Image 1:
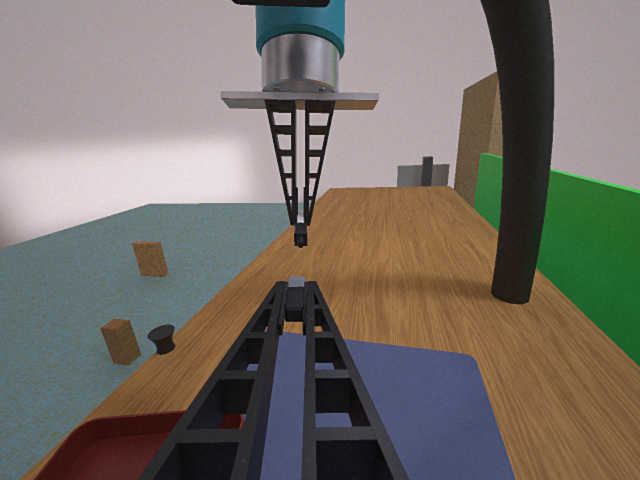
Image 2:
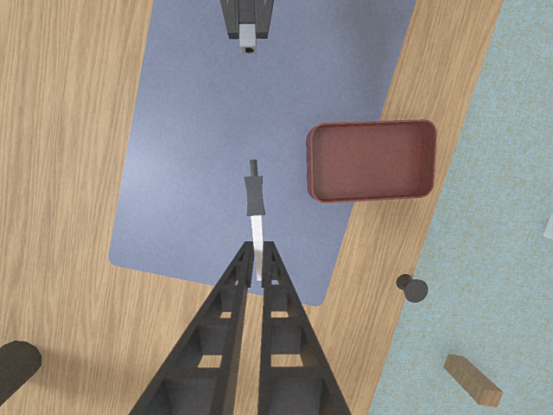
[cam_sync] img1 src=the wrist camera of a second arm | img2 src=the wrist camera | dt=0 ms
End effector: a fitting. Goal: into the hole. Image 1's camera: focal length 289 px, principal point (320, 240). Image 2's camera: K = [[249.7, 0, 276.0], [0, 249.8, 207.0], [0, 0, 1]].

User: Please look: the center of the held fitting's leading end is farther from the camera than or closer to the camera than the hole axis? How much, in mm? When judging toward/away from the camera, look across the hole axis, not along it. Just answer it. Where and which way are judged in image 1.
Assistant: 2.7 mm farther

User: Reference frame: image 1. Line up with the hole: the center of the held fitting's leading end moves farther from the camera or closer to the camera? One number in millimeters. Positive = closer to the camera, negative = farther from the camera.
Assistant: 2.7

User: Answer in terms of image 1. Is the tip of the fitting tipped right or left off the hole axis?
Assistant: Right

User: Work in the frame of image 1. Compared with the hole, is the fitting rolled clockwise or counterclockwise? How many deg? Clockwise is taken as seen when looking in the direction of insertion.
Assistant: Hard to tell from this view: somewhere between 16.0 degrees clockwise and 14.0 degrees counterclockwise. I'd look again from closer, or from another side.

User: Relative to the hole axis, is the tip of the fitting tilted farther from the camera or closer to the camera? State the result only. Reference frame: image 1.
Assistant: Farther

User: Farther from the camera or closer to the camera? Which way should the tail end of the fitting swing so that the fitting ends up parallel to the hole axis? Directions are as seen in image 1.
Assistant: Farther
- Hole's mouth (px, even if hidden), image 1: (297, 283)
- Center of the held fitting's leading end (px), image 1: (301, 245)
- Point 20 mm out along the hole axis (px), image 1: (298, 264)
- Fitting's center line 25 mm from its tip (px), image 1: (300, 230)
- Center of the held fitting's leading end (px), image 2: (252, 160)
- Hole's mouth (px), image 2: (248, 50)
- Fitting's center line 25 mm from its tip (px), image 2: (255, 206)
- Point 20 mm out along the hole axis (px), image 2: (249, 91)
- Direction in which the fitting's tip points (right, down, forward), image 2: [-0.07, -1.00, -0.07]
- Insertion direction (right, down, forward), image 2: [-0.02, -0.99, -0.11]
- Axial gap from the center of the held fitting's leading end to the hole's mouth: 54.4 mm
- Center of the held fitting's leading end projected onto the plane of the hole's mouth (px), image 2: (249, 53)
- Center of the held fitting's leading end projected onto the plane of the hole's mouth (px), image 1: (297, 287)

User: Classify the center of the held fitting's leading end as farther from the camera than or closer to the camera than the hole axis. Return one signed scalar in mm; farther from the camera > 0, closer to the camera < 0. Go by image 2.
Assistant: 2.7

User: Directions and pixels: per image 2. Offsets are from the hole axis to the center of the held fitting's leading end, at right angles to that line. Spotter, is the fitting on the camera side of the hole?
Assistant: No
